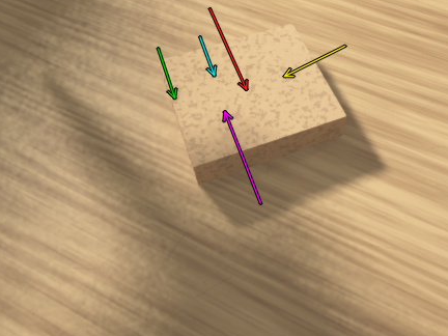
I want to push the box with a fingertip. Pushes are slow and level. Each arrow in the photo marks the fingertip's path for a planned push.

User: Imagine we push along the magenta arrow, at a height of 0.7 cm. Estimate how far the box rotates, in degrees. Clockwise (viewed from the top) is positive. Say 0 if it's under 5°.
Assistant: 21
